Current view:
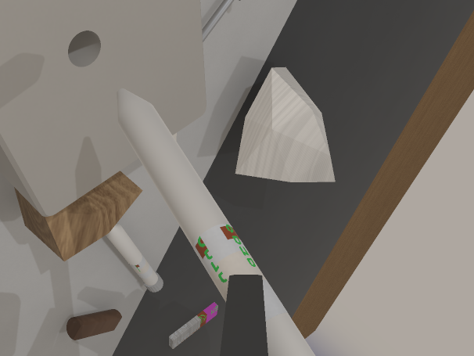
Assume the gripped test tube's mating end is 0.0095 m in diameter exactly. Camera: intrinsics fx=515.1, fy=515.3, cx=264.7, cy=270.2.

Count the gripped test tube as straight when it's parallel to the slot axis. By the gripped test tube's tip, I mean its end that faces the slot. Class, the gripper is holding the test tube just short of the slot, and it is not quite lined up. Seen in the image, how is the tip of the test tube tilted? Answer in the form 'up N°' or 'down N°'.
up 14°
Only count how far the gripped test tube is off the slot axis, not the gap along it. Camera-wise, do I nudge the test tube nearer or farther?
farther
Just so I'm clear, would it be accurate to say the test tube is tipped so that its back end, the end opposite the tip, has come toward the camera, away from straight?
Yes
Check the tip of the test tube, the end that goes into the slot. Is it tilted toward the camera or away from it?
Away from it
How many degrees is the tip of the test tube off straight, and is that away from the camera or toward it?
4°, away from the camera
